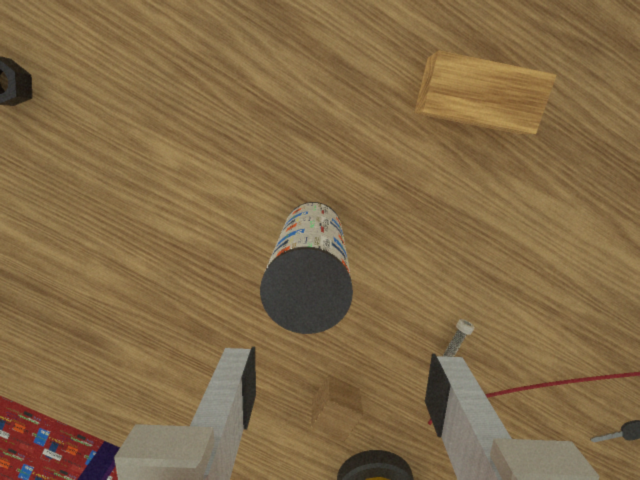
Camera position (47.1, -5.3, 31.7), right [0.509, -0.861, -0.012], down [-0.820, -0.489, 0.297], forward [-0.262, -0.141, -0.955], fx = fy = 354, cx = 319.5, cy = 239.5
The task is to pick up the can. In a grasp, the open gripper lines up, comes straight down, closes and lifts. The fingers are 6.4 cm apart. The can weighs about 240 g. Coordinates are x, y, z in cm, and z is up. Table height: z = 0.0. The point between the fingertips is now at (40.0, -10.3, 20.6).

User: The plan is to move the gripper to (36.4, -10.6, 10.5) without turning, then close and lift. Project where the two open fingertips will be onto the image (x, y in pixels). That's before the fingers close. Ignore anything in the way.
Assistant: (263, 314) and (358, 317)

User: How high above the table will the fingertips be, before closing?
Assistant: 10.5 cm

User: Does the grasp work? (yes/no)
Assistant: no
